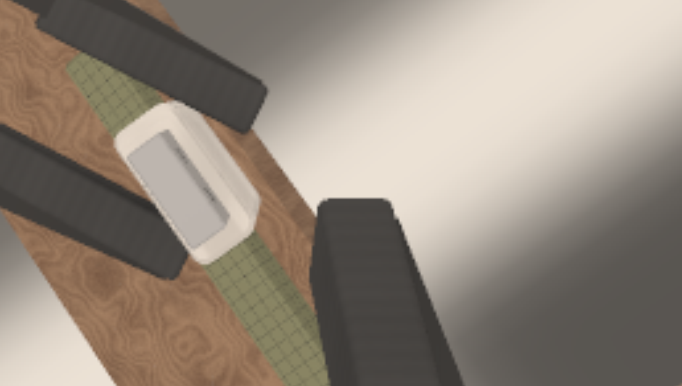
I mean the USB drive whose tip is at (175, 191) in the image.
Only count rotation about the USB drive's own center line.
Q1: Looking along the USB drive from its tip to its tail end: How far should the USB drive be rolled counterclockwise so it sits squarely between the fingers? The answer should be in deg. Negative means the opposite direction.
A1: 27.2
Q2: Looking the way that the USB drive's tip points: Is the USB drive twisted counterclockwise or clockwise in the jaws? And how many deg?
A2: Counterclockwise, 27.2 degrees
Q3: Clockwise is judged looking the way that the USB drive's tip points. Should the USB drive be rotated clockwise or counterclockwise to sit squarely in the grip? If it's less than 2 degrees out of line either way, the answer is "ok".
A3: Clockwise
